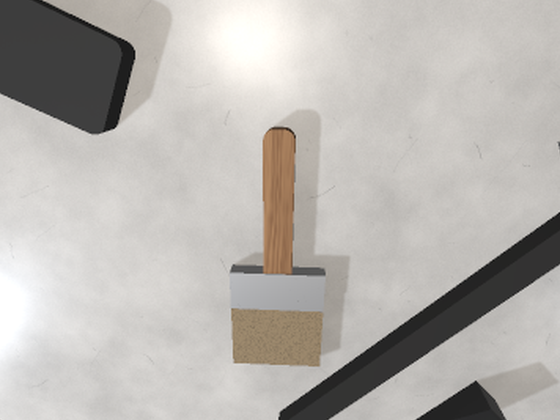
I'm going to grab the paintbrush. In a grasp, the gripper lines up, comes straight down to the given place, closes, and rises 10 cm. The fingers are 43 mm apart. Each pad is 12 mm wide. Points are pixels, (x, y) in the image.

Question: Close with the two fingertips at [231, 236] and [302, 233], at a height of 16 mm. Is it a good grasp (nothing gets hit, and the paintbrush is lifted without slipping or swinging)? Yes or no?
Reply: No
